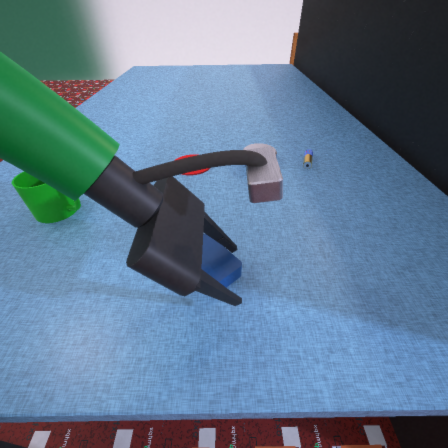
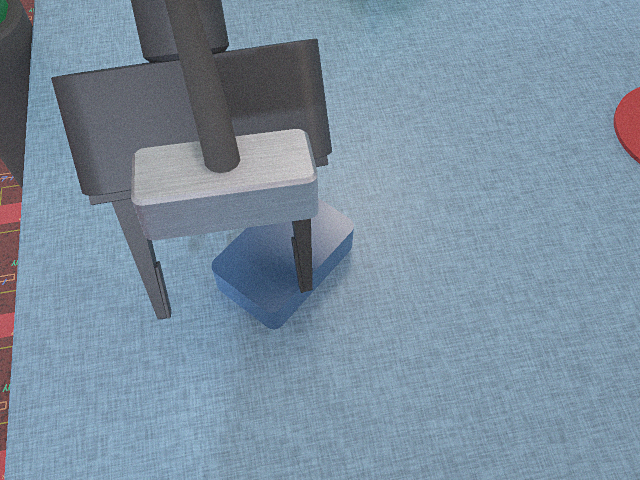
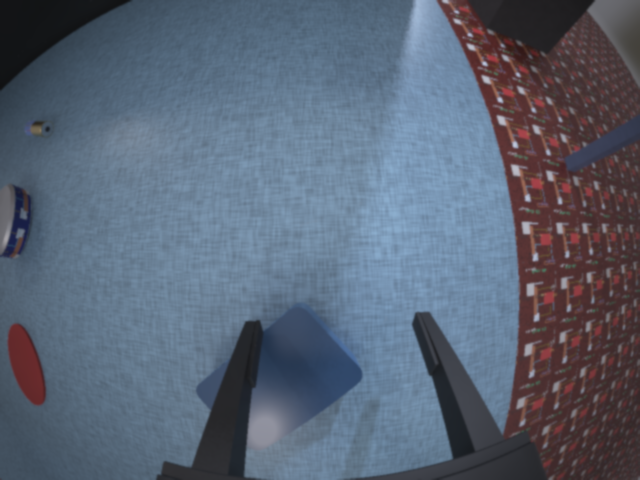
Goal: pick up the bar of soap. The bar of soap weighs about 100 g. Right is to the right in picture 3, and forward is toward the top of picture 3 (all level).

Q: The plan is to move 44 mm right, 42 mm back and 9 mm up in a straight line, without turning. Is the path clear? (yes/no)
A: yes
